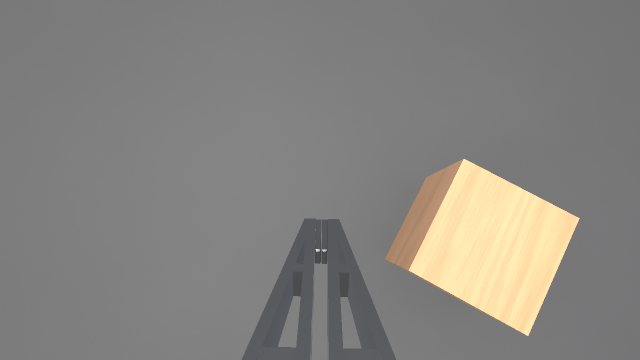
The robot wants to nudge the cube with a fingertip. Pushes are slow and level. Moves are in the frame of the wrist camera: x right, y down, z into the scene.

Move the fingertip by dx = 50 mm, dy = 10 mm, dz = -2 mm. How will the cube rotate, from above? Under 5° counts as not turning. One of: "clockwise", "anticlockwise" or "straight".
anticlockwise

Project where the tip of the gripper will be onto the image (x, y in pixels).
(471, 255)

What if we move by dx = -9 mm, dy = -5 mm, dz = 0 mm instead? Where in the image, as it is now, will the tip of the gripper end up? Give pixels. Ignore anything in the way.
(296, 211)
